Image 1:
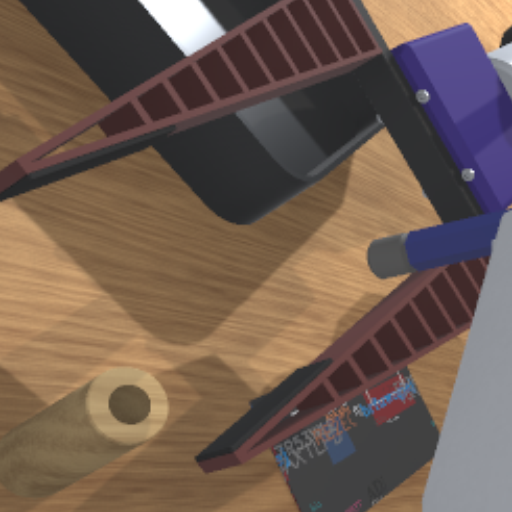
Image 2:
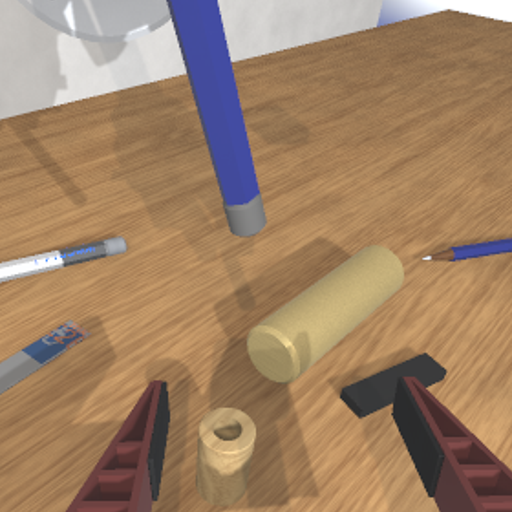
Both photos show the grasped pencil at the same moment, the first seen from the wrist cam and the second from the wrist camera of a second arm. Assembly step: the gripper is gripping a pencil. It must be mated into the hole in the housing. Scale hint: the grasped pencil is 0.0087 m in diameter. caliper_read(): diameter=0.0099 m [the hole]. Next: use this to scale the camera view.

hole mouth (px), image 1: (130, 404)
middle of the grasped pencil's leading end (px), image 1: (374, 260)
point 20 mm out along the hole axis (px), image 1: (189, 369)
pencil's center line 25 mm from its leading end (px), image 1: (487, 234)
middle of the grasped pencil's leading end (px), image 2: (248, 228)
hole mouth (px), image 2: (227, 428)
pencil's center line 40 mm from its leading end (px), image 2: (201, 38)
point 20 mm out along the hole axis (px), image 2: (231, 388)
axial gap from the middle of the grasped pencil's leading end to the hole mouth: 75.2 mm
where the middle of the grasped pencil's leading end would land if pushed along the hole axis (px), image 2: (226, 429)
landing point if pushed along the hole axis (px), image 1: (132, 404)
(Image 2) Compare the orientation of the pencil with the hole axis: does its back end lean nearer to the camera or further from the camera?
nearer
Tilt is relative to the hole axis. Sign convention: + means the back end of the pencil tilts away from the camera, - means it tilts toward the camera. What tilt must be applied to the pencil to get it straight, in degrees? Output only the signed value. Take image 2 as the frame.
+6
